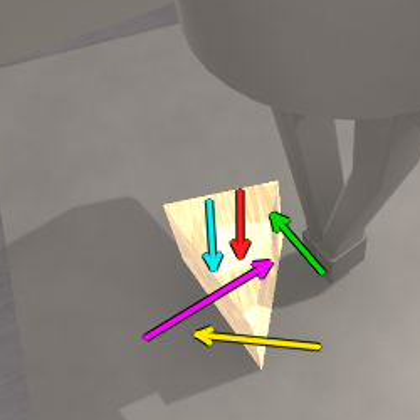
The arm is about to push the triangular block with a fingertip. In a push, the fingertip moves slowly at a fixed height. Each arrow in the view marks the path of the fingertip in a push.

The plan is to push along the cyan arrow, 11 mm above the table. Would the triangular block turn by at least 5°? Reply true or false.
true
